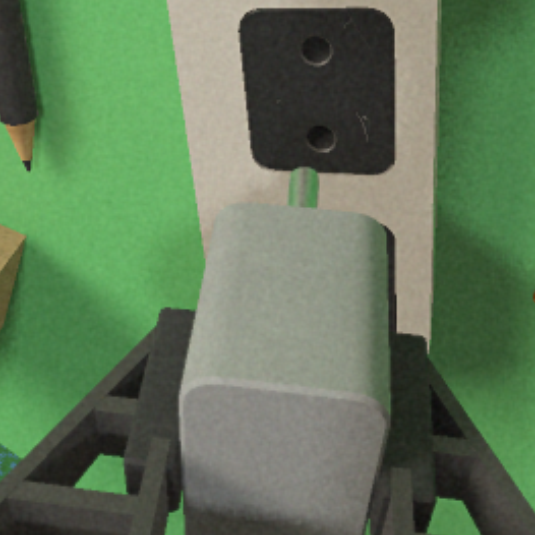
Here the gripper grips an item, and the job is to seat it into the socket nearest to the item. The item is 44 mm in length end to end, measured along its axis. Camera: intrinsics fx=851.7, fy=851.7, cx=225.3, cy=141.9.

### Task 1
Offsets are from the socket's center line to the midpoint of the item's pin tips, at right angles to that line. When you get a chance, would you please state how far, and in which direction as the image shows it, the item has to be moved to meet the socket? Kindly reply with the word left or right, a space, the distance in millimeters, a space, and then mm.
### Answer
left 4 mm
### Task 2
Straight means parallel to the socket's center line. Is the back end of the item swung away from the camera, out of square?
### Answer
Yes
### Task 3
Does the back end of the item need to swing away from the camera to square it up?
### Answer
No
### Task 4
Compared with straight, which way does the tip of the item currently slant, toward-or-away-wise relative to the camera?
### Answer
Toward the camera
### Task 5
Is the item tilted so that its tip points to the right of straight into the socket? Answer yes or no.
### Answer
no
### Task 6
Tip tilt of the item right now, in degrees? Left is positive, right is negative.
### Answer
+8°
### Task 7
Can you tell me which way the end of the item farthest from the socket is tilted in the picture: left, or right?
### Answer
Right
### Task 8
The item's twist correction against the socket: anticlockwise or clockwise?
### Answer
The twist correction is anticlockwise.
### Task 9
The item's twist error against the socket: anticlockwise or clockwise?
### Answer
The twist error is clockwise.
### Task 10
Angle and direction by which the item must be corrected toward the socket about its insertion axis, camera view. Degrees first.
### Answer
8° counterclockwise
